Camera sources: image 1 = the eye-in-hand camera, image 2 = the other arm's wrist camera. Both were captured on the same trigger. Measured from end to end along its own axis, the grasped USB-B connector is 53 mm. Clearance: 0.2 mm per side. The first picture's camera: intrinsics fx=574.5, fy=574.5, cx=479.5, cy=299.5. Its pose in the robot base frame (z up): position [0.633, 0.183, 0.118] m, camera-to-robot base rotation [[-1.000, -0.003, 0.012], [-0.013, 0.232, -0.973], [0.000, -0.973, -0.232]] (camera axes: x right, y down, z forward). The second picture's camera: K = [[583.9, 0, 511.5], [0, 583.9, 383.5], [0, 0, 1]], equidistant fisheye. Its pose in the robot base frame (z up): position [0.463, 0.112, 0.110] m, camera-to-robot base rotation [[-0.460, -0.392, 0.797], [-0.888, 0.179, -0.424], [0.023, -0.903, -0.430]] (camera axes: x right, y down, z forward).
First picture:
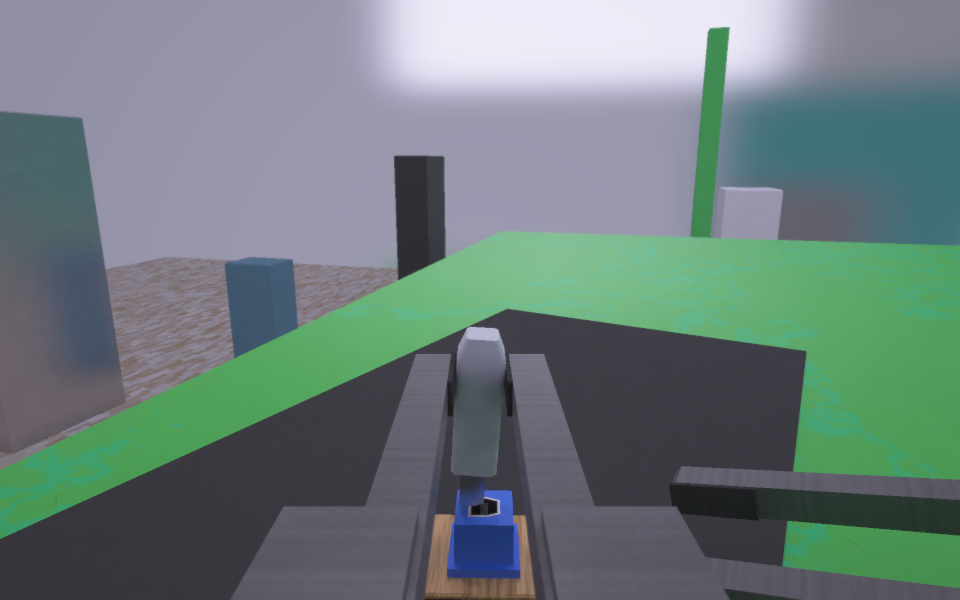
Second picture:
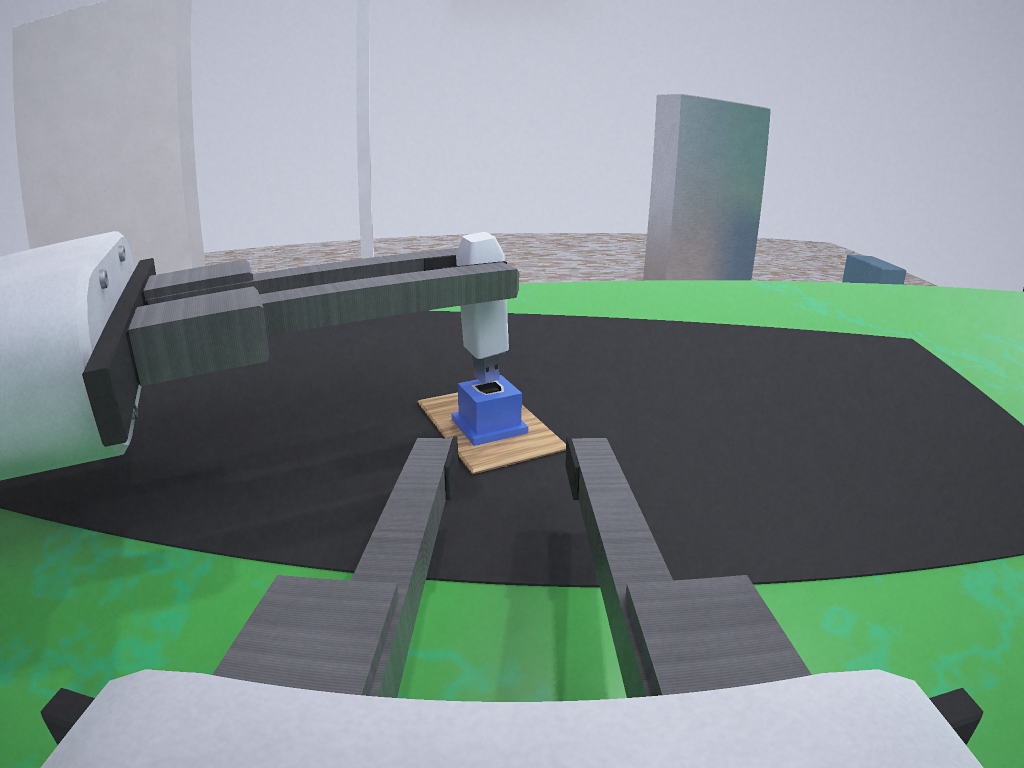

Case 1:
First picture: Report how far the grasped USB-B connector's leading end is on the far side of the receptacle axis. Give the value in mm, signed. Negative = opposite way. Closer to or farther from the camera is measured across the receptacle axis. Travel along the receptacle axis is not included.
1.4
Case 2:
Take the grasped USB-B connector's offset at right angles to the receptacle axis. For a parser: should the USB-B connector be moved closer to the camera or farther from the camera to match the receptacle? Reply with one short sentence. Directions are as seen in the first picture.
It should be moved closer to the camera.
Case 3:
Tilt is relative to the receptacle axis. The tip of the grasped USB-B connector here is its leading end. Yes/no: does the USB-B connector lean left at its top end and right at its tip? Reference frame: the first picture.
no
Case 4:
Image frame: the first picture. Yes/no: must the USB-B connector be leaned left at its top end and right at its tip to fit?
yes
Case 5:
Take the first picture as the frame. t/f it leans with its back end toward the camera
true
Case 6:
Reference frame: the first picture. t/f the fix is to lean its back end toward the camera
false
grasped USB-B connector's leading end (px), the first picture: (471, 497)
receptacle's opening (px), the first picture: (484, 506)
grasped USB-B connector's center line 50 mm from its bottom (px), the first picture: (482, 344)
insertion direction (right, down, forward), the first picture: [0.00, 0.97, 0.23]
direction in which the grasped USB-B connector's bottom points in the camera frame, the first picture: [-0.06, 0.94, 0.33]
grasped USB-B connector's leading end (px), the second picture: (488, 377)
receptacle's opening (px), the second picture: (489, 388)
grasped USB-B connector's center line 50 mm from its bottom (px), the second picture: (479, 245)
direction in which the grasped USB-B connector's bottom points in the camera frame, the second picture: [0.04, 0.85, 0.52]
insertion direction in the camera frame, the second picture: [-0.02, 0.90, 0.43]
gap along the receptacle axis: 2.3 mm
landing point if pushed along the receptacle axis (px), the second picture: (488, 383)
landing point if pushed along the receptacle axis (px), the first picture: (471, 504)
